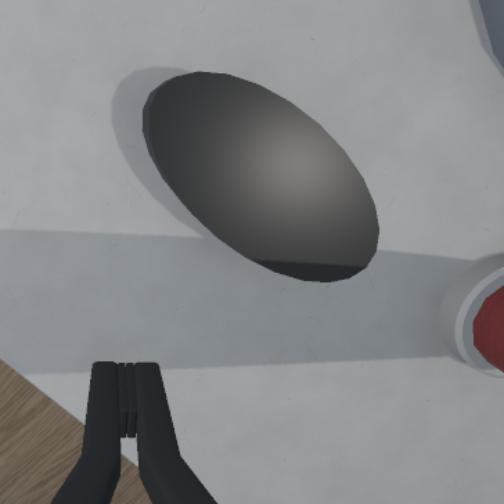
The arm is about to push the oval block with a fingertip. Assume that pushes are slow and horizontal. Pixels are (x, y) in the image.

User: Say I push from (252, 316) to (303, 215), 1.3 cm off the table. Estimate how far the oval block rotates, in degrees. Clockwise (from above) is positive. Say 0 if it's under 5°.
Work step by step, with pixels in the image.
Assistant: In the image, it goes mostly up.
The center of mass is at (255, 178). Projected to the push's height, it's at (251, 176).
The push's line passes right of the center of mass.
Pushing up, right of the center of mass, turns it counterclockwise.
Answer: -21
